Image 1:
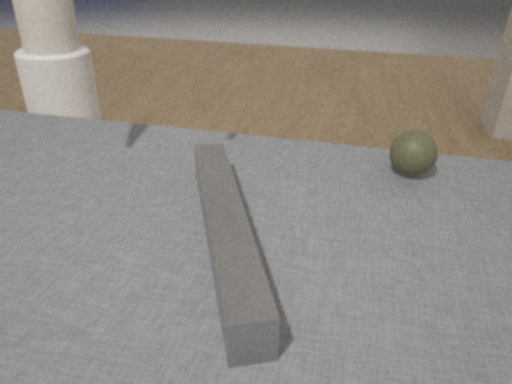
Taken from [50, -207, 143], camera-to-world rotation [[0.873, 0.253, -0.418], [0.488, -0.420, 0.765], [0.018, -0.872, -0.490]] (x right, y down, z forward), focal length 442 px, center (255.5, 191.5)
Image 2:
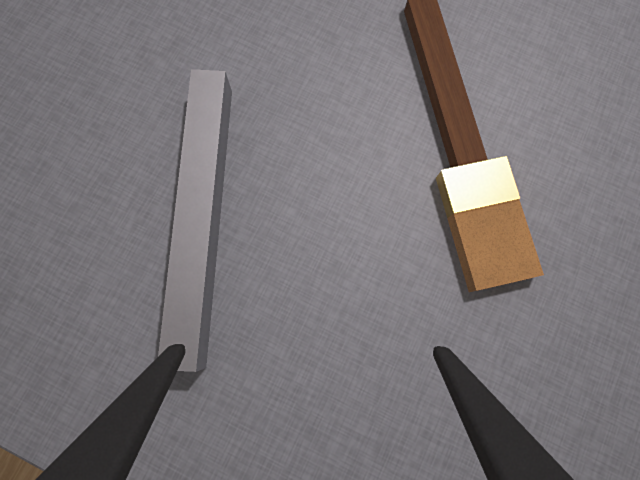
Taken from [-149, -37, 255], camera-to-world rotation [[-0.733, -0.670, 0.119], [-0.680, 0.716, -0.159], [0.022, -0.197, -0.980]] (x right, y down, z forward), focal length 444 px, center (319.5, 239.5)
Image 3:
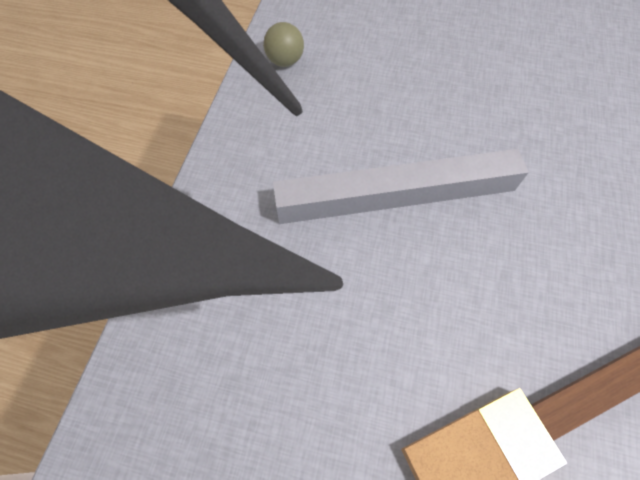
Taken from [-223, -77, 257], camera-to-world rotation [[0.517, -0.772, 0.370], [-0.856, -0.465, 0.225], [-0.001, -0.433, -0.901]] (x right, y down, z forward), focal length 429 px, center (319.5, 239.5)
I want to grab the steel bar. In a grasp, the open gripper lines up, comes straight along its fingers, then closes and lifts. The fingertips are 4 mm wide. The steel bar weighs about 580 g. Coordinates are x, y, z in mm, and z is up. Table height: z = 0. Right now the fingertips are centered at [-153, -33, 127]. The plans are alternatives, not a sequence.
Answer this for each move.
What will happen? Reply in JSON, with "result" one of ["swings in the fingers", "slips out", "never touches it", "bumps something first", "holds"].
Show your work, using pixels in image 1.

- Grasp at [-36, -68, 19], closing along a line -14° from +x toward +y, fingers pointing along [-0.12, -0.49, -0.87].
Open fingertips: [187, 223] and [294, 287]
Their height above the table: 19 mm
Way in: clear.
The fingers overlap it by 5 mm from their tips.
They meet a corner or a slope.
That's too steep for friction to hold.
Answer: {"result": "slips out"}

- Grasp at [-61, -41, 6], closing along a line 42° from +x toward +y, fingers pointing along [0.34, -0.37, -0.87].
Open fingertips: [158, 238] and [283, 224]
Their height above the table: 6 mm
Way in: clear.
The fingers overlap it by 20 mm from their tips.
Width at the pads: 19 mm
Once gripped, the pads press on it head-on.
Weight: about 580 g
Center of mass: [224, 223]
The pads can hold that.
Answer: {"result": "holds"}

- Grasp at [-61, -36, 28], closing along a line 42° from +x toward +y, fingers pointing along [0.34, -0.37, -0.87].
Open fingertips: [159, 199] and [288, 186]
Their height above the table: 28 mm
Way in: clear.
Between the pads: nothing. They close 5 mm short of it.
Answer: {"result": "never touches it"}

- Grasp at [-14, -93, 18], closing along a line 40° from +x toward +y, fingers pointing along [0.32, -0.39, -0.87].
Open fingertips: [161, 316] and [332, 296]
Their height above the table: 18 mm
Way in: clear.
The fingers overlap it by 7 mm from their tips.
Width at the pads: 19 mm
Once gripped, the pads press on it head-on.
Weight: about 580 g
Center of mass: [224, 223]
That's more twist than the pads can resist.
Answer: {"result": "swings in the fingers"}

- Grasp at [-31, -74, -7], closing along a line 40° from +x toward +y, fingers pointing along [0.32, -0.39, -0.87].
Open fingertips: [164, 317] and [309, 300]
Their height above the table: -7 mm
Way in: a finger hits the table at [161, 296].
Answer: {"result": "bumps something first"}
